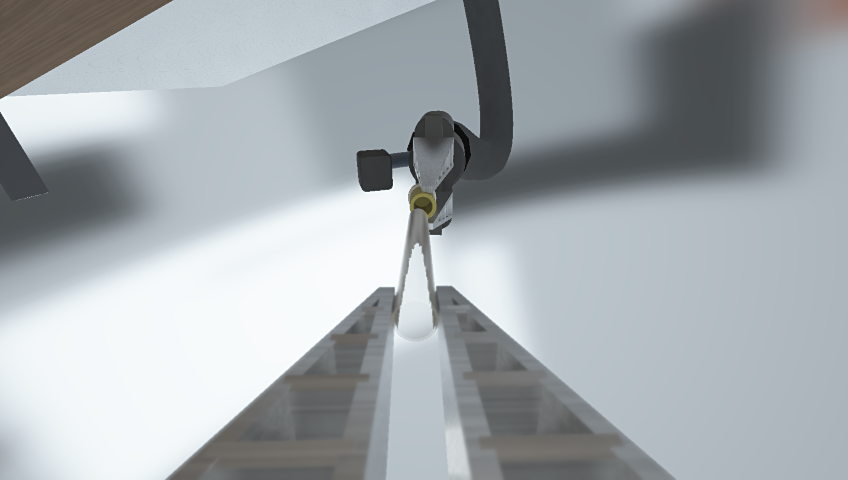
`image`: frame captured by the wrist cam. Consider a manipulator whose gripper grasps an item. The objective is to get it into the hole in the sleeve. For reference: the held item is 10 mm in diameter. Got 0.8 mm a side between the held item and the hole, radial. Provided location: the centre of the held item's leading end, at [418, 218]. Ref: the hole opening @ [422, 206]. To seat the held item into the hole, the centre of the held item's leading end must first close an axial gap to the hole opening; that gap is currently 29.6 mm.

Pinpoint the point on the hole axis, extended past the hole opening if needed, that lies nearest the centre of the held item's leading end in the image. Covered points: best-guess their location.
[424, 216]
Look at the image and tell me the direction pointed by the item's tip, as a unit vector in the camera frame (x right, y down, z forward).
[-0.01, -0.24, 0.97]
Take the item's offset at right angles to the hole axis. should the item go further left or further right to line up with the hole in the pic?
further right
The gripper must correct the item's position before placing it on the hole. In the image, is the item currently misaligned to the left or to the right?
To the left
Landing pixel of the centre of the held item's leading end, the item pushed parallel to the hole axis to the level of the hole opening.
[417, 207]
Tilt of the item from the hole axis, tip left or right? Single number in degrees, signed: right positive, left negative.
+1
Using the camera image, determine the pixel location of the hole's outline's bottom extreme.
[422, 215]
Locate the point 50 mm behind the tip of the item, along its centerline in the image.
[417, 242]
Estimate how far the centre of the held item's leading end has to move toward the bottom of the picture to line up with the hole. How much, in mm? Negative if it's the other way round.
-1
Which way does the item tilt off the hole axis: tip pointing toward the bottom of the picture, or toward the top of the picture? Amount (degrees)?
down, 1°
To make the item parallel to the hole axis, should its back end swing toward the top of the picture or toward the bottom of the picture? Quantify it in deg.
down, 1°
